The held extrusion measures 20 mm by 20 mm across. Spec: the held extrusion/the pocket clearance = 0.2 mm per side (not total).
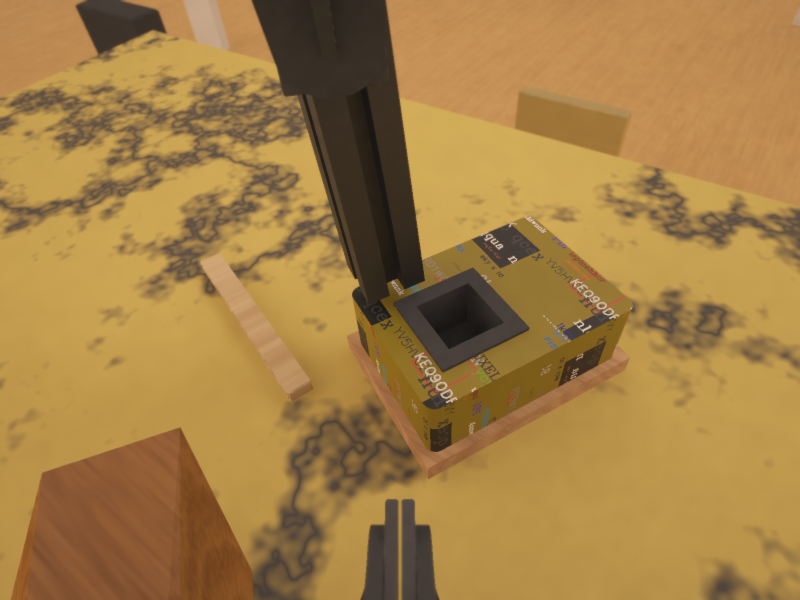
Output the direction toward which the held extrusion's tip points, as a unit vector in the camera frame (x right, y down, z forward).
[0.13, 0.64, 0.75]

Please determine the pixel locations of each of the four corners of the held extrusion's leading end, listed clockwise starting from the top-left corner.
(347,265), (400,244), (425,280), (368,304)

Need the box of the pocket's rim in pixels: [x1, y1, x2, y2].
[416, 283, 504, 349]

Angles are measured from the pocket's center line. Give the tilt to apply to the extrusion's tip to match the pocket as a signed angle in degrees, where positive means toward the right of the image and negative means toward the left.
-4°

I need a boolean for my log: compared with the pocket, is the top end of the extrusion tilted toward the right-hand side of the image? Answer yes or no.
no

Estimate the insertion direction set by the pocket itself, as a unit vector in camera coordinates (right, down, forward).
[0.06, 0.67, 0.74]

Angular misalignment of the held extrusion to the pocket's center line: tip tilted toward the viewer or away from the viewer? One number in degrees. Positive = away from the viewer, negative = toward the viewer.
+2

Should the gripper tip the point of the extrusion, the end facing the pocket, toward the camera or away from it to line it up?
Toward the camera

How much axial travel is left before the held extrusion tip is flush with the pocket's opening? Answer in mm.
5.1 mm

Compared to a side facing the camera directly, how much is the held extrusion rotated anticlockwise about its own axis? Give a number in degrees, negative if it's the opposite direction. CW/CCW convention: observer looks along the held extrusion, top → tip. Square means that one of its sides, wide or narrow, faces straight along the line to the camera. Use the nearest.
+14

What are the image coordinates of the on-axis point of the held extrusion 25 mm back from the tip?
(372,216)

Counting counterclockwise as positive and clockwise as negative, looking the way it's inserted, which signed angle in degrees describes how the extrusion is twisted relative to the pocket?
-4°

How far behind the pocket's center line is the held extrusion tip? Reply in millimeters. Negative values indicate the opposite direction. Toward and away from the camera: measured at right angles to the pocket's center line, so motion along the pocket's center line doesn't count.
+15.1

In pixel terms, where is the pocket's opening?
(459,314)

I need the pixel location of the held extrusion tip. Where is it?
(385,273)

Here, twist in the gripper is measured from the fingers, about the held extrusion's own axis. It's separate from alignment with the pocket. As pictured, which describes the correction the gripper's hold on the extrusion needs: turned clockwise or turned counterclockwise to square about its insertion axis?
It needs to be turned clockwise.

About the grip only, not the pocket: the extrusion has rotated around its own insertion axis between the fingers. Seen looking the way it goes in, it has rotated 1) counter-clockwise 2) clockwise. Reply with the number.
1

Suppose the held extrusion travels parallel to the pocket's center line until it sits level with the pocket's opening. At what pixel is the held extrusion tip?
(386,283)

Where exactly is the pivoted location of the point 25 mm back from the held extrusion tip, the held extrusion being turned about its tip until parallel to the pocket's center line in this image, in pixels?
(378,214)
